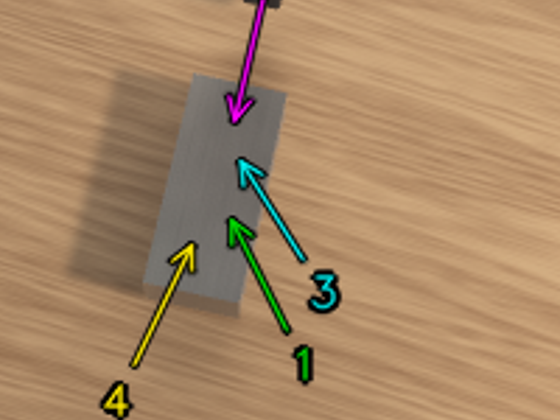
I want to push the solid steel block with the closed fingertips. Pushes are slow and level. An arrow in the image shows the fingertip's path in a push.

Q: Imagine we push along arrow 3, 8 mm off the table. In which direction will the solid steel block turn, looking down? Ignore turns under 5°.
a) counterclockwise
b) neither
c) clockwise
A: a
